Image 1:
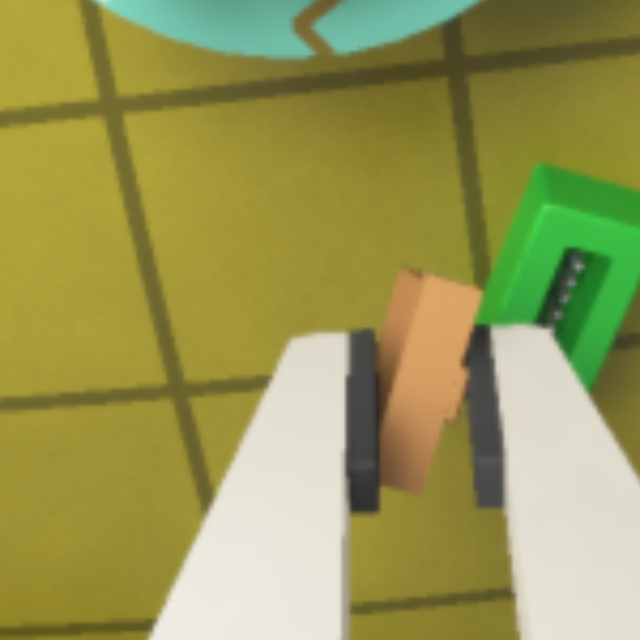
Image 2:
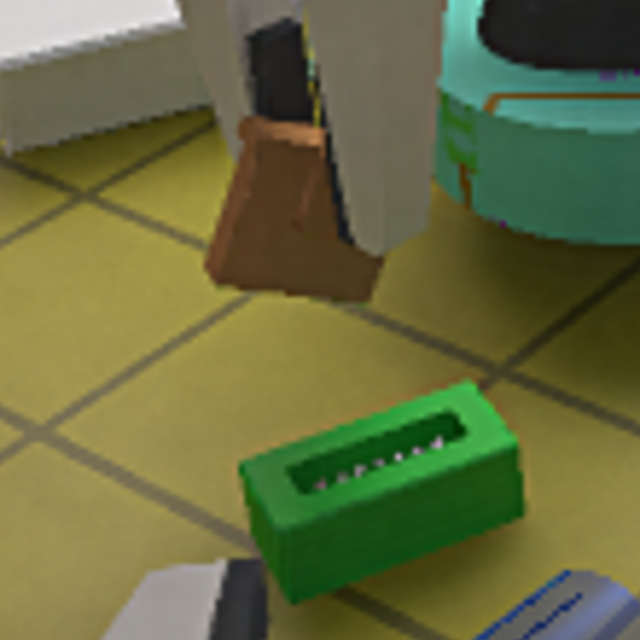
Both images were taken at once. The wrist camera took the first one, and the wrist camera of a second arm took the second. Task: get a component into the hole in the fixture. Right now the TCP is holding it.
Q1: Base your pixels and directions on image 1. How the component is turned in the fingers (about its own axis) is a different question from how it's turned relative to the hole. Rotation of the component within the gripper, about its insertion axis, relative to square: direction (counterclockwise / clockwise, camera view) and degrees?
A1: clockwise, 19°
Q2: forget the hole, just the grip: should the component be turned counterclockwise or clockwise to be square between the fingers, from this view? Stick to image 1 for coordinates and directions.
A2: counterclockwise
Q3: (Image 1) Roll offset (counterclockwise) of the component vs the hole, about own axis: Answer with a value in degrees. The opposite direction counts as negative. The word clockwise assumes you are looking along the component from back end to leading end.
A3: -1
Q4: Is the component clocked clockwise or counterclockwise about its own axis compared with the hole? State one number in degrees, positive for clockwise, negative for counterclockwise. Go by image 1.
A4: 1
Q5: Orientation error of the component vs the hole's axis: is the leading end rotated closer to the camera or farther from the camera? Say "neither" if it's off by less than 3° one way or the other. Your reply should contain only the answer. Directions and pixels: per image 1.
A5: farther
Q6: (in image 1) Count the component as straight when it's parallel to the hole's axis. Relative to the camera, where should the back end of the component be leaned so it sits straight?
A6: Away from the camera
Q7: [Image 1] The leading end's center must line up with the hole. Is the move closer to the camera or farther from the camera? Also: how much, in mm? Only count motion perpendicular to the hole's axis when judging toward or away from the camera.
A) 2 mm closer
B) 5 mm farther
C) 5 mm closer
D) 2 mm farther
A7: B
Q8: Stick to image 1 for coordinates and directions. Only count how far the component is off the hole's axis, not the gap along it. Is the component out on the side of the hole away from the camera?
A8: No
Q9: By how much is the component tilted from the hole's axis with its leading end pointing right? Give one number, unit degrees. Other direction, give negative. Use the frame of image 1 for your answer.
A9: -10
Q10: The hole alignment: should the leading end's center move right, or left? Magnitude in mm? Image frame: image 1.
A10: 16 mm right
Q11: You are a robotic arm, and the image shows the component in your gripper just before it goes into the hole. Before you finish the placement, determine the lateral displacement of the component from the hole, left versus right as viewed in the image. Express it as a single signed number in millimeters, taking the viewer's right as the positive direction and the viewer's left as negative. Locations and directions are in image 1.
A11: -16 mm
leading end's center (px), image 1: (397, 357)
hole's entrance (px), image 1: (559, 322)
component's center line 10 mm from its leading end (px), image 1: (412, 374)
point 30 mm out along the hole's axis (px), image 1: (590, 510)
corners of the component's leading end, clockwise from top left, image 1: (400, 265), (445, 278), (394, 448), (349, 436)
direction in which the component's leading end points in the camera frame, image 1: [-0.21, 0.07, 0.97]
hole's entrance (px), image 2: (378, 451)
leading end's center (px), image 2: (286, 287)
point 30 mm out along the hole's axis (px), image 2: (338, 188)
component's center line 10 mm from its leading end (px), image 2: (317, 198)
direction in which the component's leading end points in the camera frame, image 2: [-0.35, 0.90, 0.25]
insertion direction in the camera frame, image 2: [0.05, 0.87, 0.49]
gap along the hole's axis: 11 mm
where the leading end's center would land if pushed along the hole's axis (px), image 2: (301, 372)
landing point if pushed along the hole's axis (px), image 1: (397, 298)
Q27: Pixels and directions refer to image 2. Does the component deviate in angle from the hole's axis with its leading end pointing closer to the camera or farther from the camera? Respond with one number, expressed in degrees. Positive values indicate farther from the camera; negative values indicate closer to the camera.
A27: -8
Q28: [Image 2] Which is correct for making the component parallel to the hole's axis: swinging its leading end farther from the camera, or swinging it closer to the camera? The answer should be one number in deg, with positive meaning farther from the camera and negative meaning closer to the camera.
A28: 8
